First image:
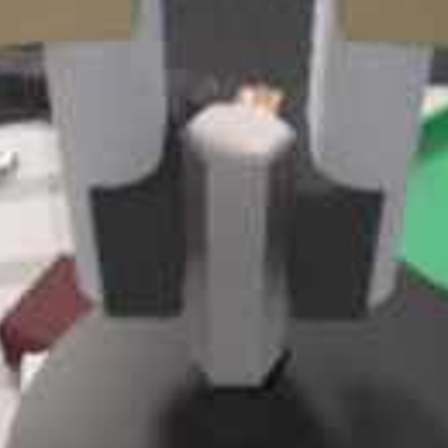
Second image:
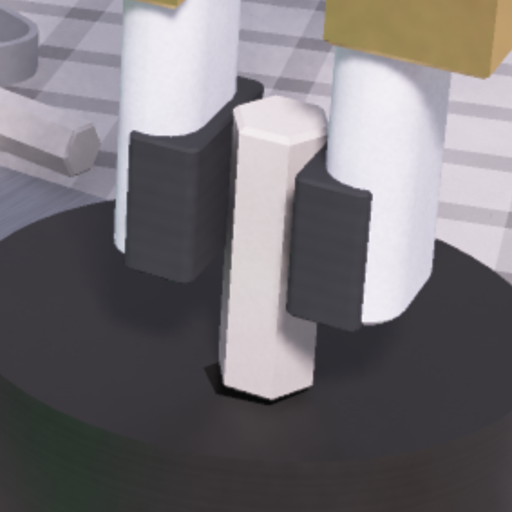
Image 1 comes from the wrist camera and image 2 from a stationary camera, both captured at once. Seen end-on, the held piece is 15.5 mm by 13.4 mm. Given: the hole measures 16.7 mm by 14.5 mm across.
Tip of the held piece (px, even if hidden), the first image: [235, 356]
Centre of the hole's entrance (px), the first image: [242, 356]
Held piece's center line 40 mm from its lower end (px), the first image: [236, 159]
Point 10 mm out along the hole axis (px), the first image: [244, 317]
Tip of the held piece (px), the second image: [264, 375]
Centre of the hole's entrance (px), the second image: [255, 378]
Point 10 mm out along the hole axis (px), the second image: [259, 321]
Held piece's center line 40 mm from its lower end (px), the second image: [280, 146]
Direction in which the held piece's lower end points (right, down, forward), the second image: [0.01, 0.92, 0.40]
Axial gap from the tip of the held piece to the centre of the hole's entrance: 0.7 mm
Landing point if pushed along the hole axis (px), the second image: [264, 379]
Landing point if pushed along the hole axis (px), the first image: [235, 358]
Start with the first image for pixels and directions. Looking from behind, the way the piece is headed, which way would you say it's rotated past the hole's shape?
Clockwise.
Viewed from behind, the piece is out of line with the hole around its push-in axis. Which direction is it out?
Clockwise
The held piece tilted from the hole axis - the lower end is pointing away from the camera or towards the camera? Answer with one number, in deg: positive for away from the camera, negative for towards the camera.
-5
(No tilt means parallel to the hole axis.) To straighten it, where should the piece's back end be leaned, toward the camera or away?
It should be leaned toward the camera.
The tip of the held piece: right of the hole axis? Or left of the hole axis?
Left
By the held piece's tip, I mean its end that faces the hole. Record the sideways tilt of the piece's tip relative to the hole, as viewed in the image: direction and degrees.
Right, 2°
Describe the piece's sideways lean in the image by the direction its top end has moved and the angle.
Left, 2°
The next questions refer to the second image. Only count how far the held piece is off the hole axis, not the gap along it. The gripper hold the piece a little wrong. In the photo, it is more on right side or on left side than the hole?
Right side
